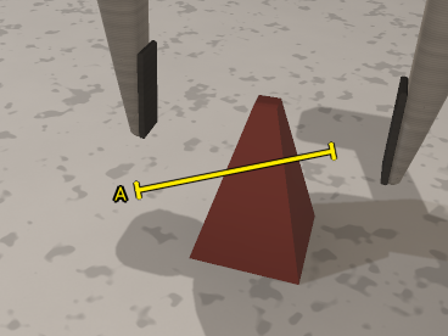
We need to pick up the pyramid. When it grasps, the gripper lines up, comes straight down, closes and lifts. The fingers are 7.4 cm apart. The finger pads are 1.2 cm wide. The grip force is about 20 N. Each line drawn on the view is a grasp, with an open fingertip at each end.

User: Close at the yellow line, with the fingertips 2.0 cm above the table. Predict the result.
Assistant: It slips out as the fingers close.
